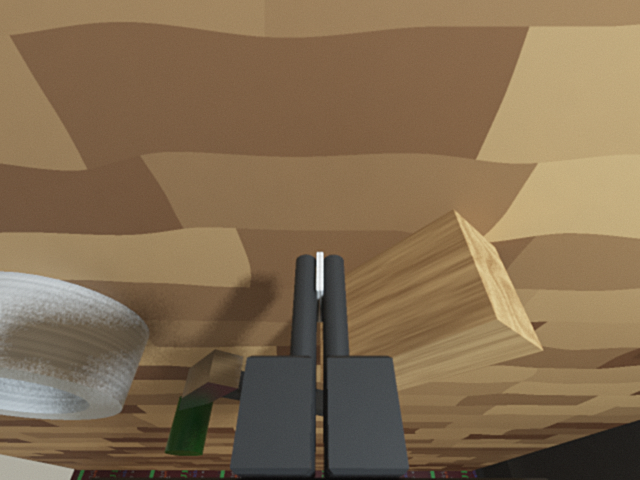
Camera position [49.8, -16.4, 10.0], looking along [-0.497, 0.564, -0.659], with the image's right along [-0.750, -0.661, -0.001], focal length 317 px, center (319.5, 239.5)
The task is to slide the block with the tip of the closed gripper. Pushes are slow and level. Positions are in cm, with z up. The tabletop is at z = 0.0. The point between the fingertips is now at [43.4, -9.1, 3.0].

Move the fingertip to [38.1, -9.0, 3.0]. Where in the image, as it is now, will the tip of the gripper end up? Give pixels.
[404, 315]

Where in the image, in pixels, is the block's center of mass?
[409, 313]

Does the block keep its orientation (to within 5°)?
Yes
